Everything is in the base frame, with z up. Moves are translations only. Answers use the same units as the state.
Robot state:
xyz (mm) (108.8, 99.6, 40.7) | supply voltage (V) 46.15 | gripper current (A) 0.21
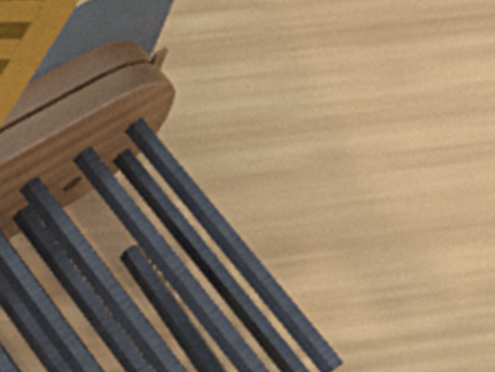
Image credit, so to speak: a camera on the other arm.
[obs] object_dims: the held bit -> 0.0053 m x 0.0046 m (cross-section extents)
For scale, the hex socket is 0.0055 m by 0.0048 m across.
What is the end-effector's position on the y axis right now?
99.6 mm

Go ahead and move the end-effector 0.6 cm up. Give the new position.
(108.8, 99.6, 46.7)
